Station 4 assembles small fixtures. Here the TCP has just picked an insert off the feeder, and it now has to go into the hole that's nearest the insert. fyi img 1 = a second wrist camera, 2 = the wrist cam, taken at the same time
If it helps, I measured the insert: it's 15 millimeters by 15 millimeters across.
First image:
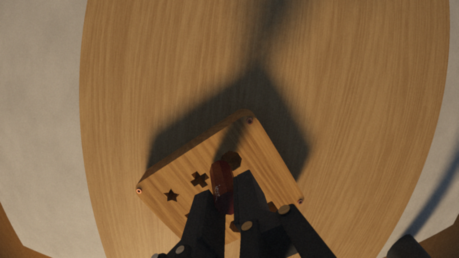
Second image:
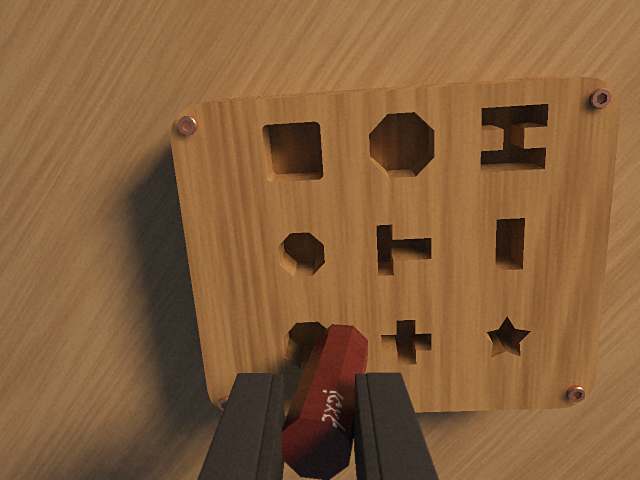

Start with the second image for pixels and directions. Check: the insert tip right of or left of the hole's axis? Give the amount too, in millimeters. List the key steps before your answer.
Tip at (342, 348), hole at (308, 346)
Gap along the axis ≈ 2.5 mm
Pushed straight in, it lands at (342, 343)
Its miss has a component of 33.3 px right
Scale that way ≈ 3.32 px/mm
Offset = 33.3 / 3.32 = 10.0 mm
=> 10.0 mm right
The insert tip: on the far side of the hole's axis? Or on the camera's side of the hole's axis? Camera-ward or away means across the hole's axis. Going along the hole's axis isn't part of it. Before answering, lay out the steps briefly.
The second image: tip at (342, 348), hole at (308, 346)
The first image: tip at (220, 169), hole at (231, 161)
Let g be the gap along the axis, d the offset away from the second image's camera, and s the offset to the right in the second image
s ≈ 10.0 mm
In the second image it looks -0.9 mm out along the axis: 0.48 g + 0.88 d - 0.06 s = -0.9
In the first image it looks 5.6 mm out along the axis: 0.42 g - 0.85 d + 0.3 s = 5.6
Solving: g = 2.6 mm, d = -1.8 mm
=> camera's side
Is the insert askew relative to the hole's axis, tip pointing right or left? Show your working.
Tip at (342, 348)
30 mm back along its center line: (326, 406)
If it were straight, that would be at (341, 408)
The difference has a component of 14.7 px left
At about 4.12 px/mm, that's 14.7 / 4.12 = 3.6 mm
Its rear end leans asin(3.6 / 30) = 7° that way, so its tip points right
=> right
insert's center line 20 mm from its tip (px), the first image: (223, 182)
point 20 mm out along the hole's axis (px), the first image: (232, 173)
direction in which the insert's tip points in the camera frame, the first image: [-0.15, -0.24, 0.96]
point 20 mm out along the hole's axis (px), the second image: (303, 382)
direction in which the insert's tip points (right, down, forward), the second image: [0.17, -0.28, 0.94]
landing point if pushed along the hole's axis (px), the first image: (220, 168)
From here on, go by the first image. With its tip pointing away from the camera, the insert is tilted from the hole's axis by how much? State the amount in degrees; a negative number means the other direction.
2
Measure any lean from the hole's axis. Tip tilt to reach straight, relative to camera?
2° toward the camera.
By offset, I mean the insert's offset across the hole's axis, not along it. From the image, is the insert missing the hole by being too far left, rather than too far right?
Yes
